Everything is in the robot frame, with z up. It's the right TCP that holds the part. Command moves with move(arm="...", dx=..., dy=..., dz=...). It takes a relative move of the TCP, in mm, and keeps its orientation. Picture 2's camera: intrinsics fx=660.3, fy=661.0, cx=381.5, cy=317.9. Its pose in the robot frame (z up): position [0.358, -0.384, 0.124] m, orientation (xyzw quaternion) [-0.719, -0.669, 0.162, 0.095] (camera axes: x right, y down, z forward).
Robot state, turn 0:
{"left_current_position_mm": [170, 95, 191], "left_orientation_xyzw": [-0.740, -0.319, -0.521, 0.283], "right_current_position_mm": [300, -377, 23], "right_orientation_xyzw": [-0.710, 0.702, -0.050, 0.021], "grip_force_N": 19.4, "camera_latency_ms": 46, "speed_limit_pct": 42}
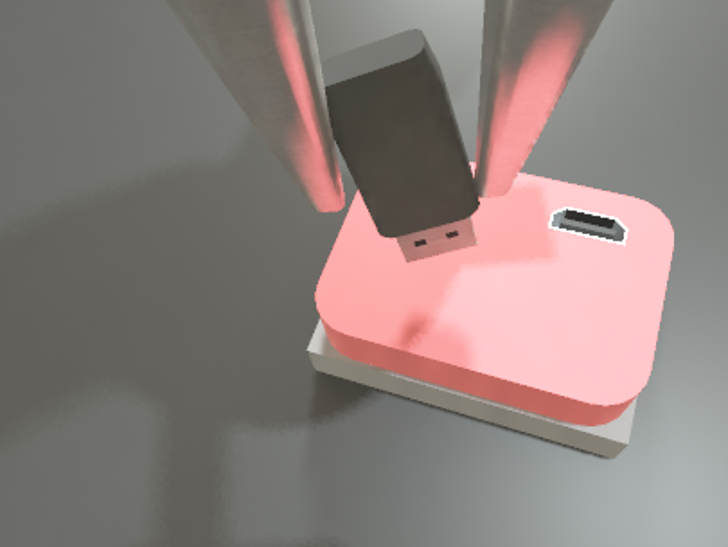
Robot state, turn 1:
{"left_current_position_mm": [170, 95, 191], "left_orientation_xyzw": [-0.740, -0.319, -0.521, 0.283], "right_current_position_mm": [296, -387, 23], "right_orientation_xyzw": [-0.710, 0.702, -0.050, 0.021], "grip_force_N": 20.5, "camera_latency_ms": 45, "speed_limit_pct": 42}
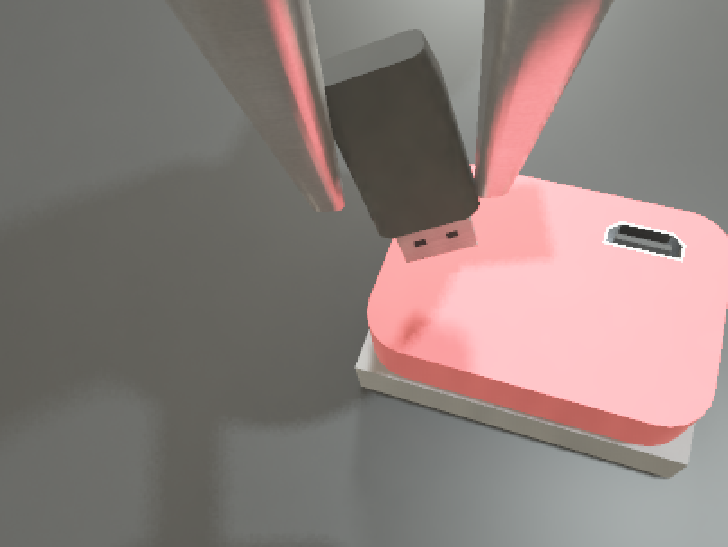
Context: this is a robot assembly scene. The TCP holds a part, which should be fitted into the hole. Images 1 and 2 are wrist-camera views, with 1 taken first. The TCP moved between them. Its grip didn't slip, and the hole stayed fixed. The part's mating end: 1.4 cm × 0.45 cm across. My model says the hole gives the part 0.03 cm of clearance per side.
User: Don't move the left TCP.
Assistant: move(arm="left", dx=0, dy=0, dz=0)
